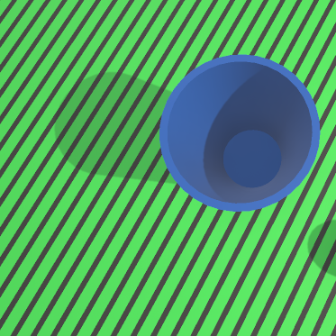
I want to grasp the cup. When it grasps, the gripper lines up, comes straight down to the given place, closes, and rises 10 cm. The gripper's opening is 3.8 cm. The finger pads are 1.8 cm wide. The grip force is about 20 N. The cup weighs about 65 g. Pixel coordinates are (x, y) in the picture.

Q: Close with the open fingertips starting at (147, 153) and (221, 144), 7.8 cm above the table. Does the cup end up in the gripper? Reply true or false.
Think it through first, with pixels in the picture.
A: Way in: clear.
The fingers overlap it by 2.4 cm from their tips.
Width at the pads: 0.7 cm
Once gripped, the pads press on it about 10° from head-on.
Weight: about 65 g
Center of mass: (248, 148), 3.2 cm horizontally from the middle of where it's gripped
The pads can hold that.
Answer: true
